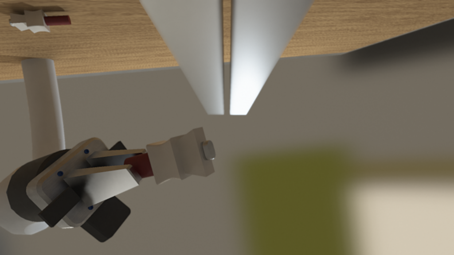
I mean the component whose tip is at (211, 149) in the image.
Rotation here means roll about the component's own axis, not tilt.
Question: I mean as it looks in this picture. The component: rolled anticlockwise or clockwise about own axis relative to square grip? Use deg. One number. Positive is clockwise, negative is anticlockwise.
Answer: +26

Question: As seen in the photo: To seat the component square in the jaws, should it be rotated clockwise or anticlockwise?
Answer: Anticlockwise
